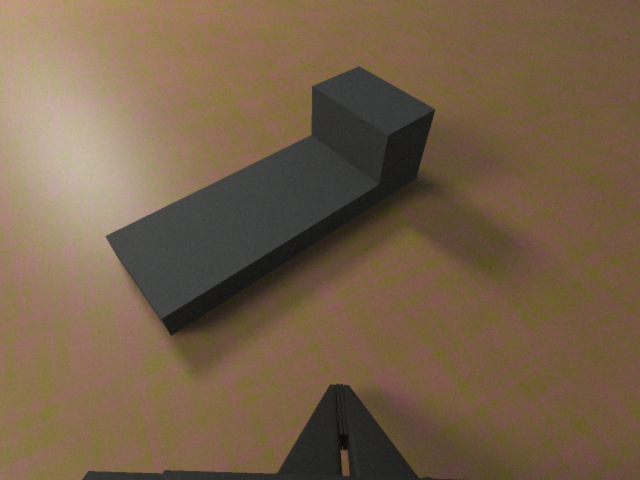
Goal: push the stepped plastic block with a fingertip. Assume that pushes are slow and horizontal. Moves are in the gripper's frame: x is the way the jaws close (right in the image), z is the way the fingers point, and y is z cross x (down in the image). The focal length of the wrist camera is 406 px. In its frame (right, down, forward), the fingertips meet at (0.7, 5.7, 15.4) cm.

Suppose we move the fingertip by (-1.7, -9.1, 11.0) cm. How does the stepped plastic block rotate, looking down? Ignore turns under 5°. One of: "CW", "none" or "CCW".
none

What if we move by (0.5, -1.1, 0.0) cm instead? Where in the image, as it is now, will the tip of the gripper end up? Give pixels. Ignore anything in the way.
(353, 365)

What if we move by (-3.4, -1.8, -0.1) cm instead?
(248, 343)

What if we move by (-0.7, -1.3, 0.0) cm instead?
(321, 358)

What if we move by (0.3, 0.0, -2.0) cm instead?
(349, 424)
